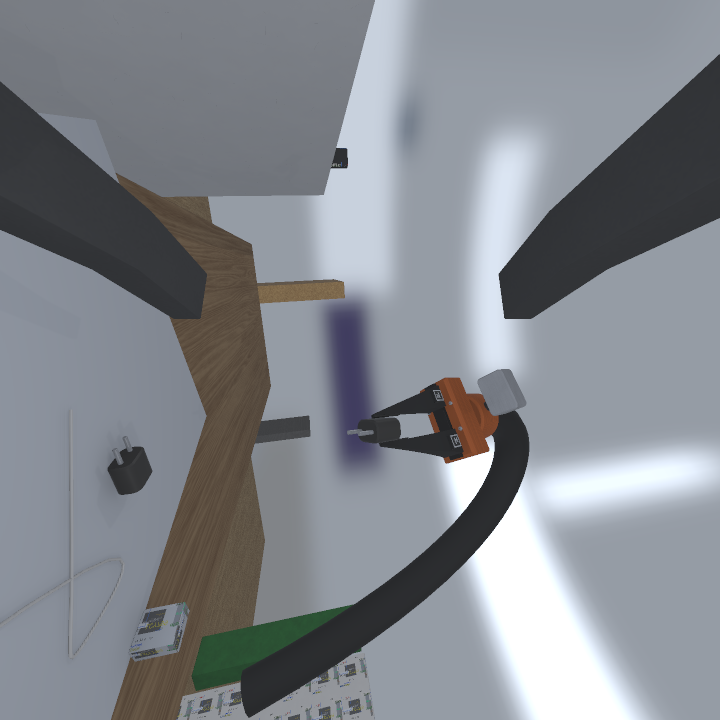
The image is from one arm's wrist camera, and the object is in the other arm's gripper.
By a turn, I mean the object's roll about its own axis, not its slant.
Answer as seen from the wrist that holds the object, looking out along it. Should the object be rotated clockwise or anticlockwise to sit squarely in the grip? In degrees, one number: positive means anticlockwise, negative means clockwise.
-20
